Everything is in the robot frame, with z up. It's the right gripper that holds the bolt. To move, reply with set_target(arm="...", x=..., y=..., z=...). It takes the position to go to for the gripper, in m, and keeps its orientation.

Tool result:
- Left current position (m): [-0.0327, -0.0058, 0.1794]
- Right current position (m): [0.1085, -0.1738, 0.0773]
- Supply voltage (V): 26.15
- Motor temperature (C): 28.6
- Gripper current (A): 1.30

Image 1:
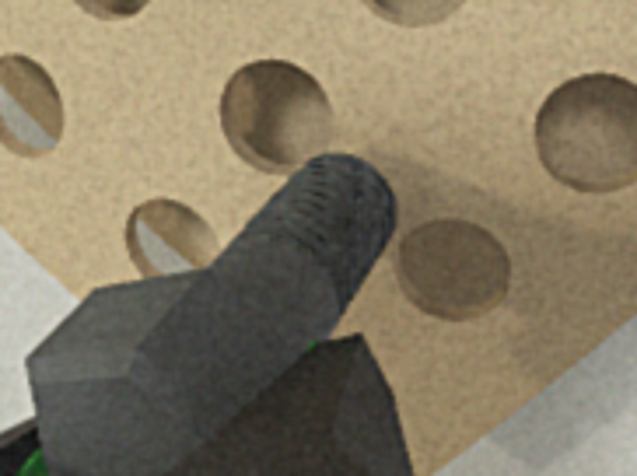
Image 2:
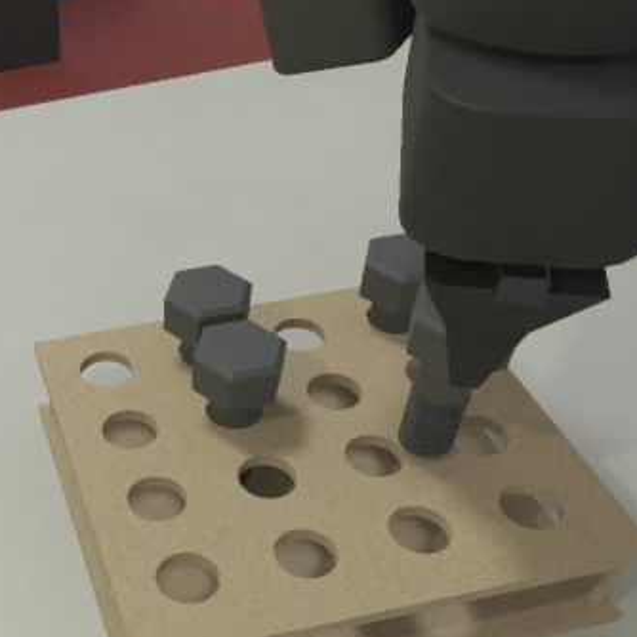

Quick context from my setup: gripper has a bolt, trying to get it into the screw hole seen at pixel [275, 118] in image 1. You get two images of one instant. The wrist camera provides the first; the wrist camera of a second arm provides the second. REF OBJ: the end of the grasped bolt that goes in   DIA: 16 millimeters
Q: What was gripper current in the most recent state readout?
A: 1.30 A

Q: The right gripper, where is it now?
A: [0.1085, -0.1738, 0.0773]
